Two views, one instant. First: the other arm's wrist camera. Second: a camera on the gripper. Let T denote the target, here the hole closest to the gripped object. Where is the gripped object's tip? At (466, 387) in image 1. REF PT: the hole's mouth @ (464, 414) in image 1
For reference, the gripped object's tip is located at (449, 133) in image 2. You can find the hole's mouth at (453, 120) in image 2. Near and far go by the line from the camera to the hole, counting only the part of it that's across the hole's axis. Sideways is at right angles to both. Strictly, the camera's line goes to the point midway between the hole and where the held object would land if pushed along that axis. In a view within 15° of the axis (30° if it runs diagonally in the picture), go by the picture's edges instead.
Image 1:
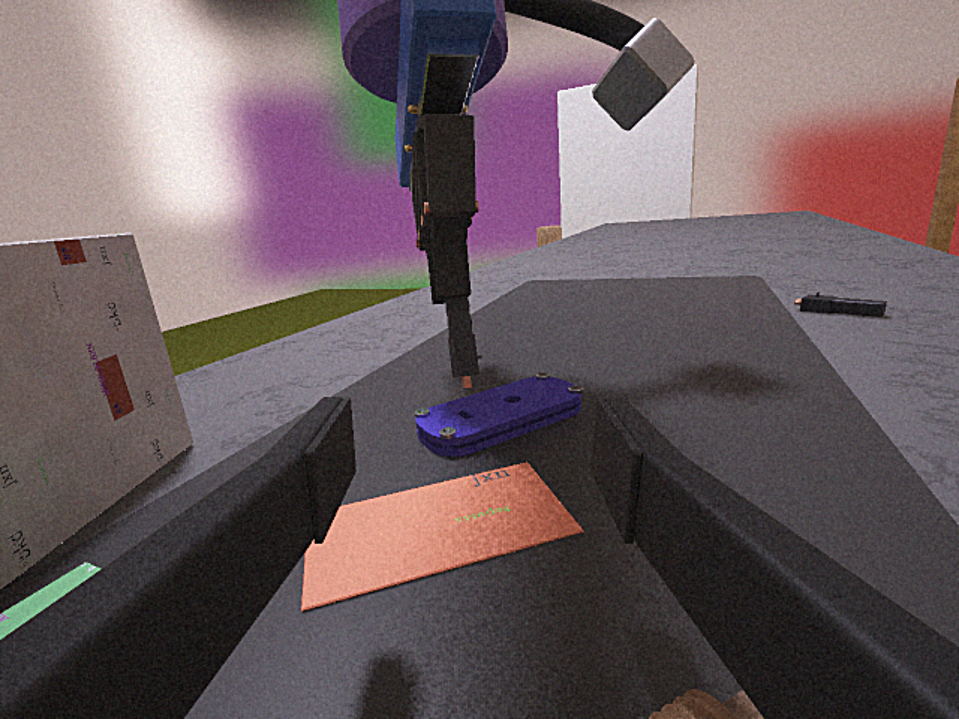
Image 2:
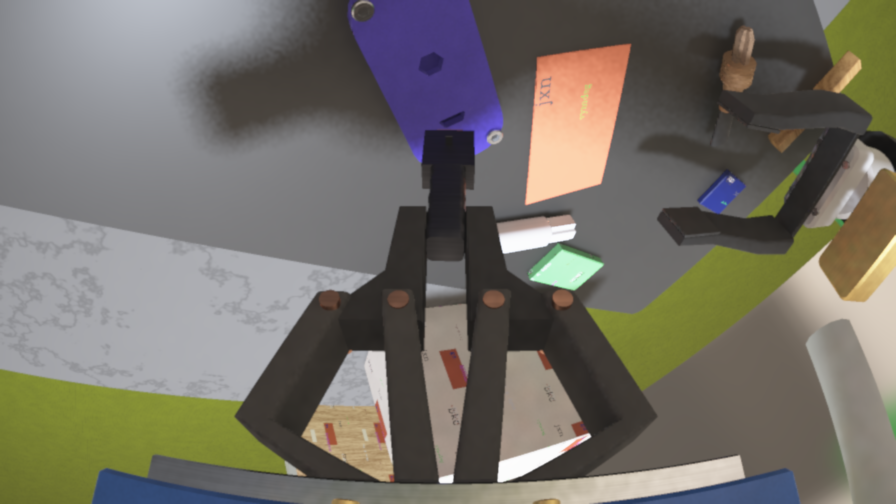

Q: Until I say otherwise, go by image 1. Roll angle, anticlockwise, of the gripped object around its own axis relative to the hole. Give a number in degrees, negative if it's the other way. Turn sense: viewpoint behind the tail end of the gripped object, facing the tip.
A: -18

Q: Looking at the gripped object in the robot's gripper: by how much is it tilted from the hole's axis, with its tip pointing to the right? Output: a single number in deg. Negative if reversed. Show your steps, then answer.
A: Tip at (466, 387)
30 mm back along its center line: (458, 319)
If it were straight, that would be at (460, 320)
The difference has a component of 1.2 px to the left
At about 2.33 px/mm, that's 1.2 / 2.33 = 0.5 mm
Its tail end leans asin(0.5 / 30) = 1° that way, so its tip points to the right
Answer: 1

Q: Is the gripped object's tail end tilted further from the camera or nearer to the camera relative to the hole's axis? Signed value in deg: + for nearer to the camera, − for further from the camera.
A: -20

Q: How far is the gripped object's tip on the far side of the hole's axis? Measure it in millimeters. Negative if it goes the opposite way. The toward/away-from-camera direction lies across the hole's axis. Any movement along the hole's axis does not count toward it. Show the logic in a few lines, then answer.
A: Image 1: tip at (466, 387), hole at (464, 414)
Image 2: tip at (449, 133), hole at (453, 120)
Let g be the gap along the axis, d the offset away from image 1's camera, and s the offset to the right in image 1
s ≈ 2.0 mm
In image 1 it looks 11.5 mm out along the axis: 0.91 g + 0.41 d = 11.5
In image 2 it looks -3.1 mm across the axis (right is positive): -0.83 d + 0.56 s = -3.1
Solving: g = 10.3 mm, d = 5.1 mm
Answer: 5.1
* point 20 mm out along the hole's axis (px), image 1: (460, 371)
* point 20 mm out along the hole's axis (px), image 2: (473, 154)
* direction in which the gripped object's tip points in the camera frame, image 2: [0.03, -0.76, 0.65]
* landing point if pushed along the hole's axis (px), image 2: (440, 115)
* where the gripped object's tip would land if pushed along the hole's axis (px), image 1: (468, 409)
